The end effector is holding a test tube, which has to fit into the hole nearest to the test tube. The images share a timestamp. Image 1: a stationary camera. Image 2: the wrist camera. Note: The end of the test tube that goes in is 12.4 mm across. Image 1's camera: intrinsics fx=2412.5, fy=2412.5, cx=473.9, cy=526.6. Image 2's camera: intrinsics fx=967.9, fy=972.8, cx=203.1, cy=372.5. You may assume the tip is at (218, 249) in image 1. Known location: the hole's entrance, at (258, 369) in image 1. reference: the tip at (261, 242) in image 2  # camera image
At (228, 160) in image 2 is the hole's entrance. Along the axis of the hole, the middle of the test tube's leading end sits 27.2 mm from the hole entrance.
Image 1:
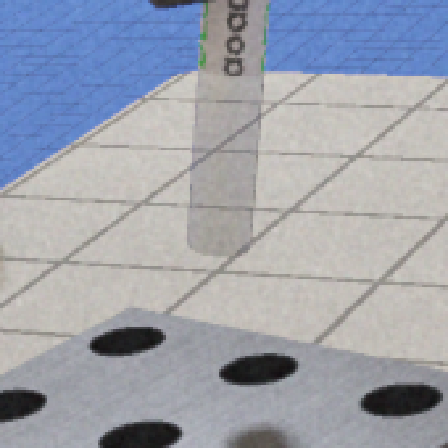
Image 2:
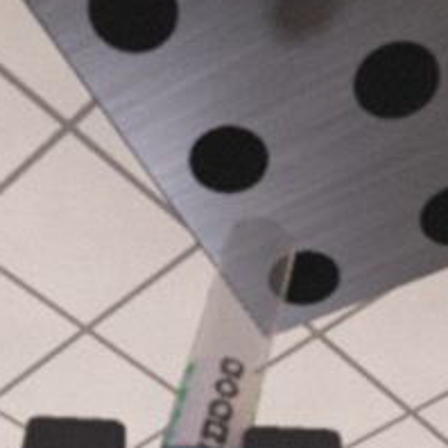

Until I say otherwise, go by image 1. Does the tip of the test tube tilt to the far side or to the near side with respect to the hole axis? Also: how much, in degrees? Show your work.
If it were straight, the test tube would be seen about 70° from end-on
It's seen about 75° from end-on
Its tail end leans 75 - 70 = 5° to the far side, so its tip points to the near side
So: Near side, 5°
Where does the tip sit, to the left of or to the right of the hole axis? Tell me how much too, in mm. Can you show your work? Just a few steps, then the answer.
Tip at (218, 249), hole at (258, 369)
Gap along the axis ≈ 27.2 mm
Pushed straight in, it lands at (236, 378)
Its miss has a component of 23.5 px left
Scale that way ≈ 5.05 px/mm
Offset = 23.5 / 5.05 = 4.7 mm
So: Left, 4.7 mm
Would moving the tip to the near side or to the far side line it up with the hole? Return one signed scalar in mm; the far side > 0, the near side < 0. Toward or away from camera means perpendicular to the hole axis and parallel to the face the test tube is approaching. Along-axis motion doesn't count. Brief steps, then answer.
Image 1: tip at (218, 249), hole at (258, 369)
Image 2: tip at (261, 242), hole at (228, 160)
Let g be the gap along the axis, d the offset away from image 1's camera, and s the offset to the right in image 1
s ≈ -4.7 mm
In image 1 it looks 23.9 mm out along the axis: 0.92 g + 0.38 d = 23.9
In image 2 it looks 14.4 mm out along the axis: 0.56 g + 0.77 d - 0.29 s = 14.4
Solving: g = 27.1 mm, d = -2.8 mm
So: 2.8
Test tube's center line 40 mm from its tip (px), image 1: (233, 42)
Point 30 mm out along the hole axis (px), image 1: (240, 227)
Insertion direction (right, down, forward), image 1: [0.08, 0.89, 0.45]
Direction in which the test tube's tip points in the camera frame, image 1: [-0.11, 0.93, 0.36]
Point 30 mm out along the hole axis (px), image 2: (231, 258)
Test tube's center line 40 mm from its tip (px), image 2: (215, 409)
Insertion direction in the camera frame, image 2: [0.00, -0.73, 0.69]
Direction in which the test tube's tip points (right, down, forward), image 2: [0.21, -0.72, 0.67]
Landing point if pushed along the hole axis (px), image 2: (255, 154)
